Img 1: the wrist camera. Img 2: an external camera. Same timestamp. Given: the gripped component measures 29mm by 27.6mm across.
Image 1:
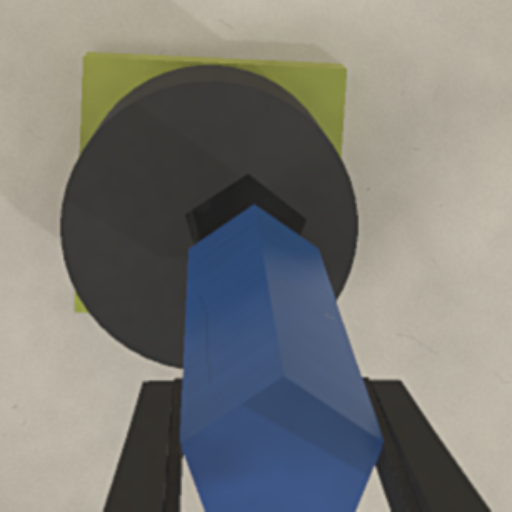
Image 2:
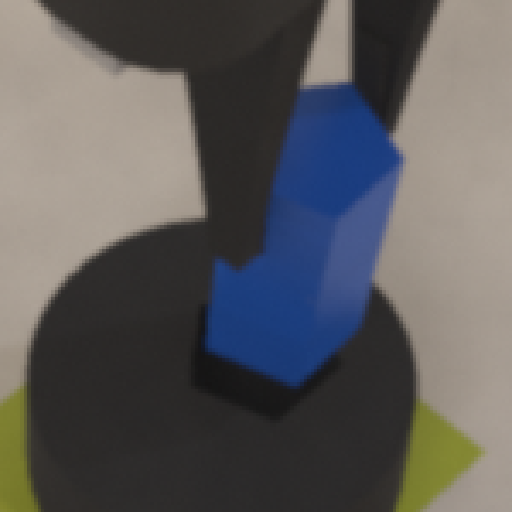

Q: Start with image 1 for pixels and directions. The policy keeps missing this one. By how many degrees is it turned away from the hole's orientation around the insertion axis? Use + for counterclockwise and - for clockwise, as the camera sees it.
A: 2.5°

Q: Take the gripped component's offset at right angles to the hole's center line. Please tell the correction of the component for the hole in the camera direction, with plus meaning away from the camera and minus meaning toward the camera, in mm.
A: -2.2 mm

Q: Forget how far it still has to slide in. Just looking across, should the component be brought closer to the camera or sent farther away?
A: closer

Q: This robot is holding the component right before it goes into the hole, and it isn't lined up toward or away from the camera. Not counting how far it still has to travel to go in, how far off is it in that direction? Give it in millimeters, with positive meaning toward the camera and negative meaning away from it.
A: -2.2 mm

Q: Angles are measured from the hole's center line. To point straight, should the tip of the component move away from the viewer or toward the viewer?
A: away

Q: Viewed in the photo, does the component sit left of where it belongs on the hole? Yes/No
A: No

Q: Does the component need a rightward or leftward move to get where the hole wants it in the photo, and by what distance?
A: Leftward, 0.8 mm
